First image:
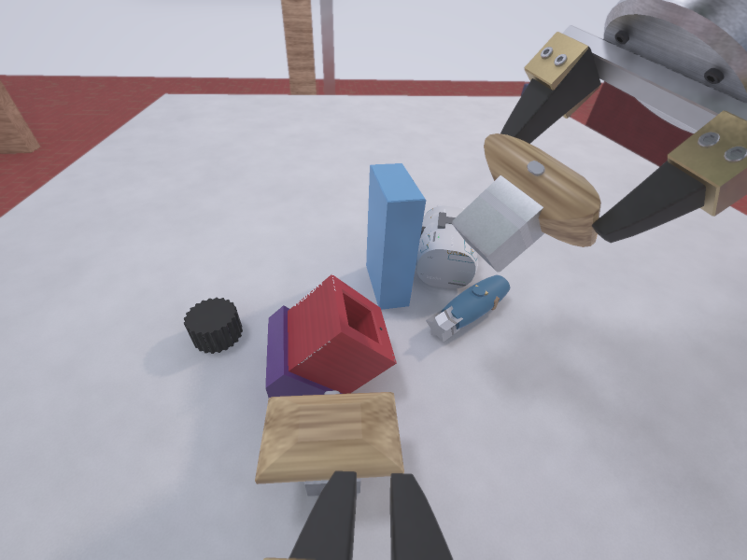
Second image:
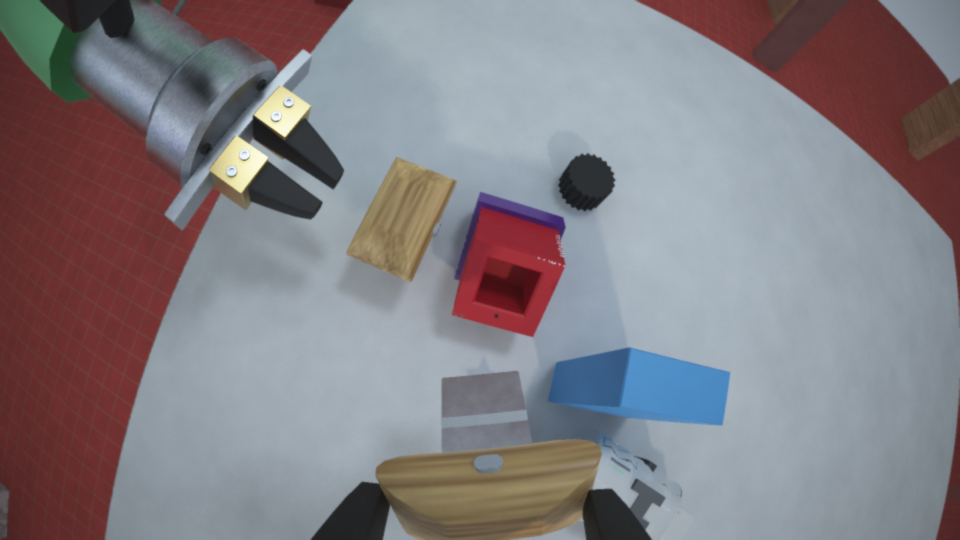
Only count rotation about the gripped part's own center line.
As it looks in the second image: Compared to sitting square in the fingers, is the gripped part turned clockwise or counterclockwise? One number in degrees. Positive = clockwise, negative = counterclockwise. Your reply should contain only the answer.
-4
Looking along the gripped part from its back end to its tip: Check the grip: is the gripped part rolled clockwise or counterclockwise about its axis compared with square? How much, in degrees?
4 deg counterclockwise
